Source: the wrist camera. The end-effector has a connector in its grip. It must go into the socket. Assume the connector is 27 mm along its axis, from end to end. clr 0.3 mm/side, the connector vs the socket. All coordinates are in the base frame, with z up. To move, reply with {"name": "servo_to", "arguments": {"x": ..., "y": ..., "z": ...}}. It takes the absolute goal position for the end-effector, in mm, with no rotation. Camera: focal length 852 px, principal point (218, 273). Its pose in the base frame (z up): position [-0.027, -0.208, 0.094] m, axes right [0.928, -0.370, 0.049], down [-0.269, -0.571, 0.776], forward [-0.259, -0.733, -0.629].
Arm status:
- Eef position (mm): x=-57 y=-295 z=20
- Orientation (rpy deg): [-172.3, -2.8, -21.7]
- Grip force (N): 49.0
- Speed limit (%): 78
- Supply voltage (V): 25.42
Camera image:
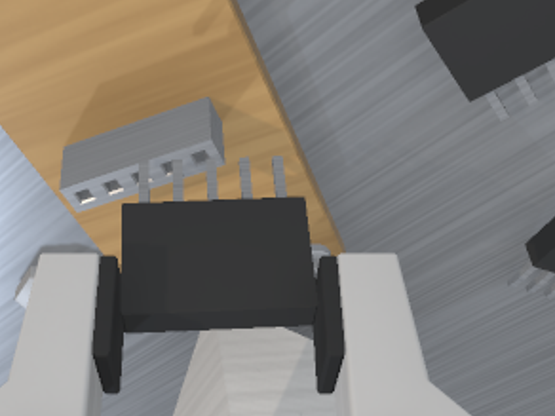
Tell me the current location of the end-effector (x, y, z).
x=-57 y=-295 z=20
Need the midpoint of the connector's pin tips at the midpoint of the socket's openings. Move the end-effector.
{"name": "servo_to", "arguments": {"x": -69, "y": -295, "z": 18}}
